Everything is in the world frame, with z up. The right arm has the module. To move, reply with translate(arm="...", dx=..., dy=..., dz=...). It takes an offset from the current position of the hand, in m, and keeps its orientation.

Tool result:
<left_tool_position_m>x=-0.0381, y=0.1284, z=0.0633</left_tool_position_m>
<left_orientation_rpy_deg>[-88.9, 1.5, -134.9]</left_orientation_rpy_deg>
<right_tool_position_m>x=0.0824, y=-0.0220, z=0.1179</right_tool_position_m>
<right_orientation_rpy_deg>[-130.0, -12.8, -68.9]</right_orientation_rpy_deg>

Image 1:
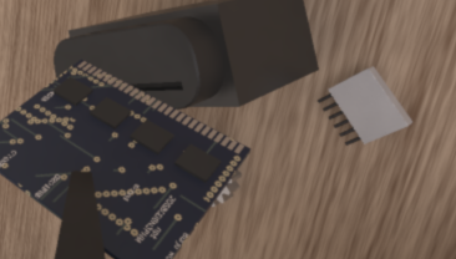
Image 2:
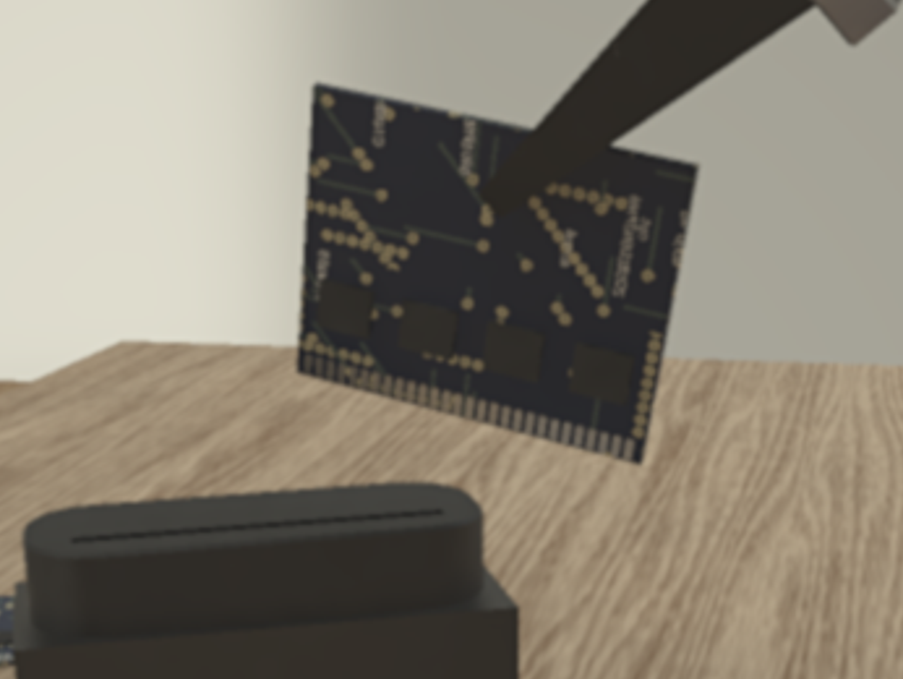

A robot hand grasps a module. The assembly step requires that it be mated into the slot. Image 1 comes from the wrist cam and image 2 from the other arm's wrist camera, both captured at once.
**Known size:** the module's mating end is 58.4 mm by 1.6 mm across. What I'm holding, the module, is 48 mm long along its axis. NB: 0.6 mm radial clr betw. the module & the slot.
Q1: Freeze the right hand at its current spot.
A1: translate(arm="right", dx=0.0000, dy=0.0000, dz=0.0000)
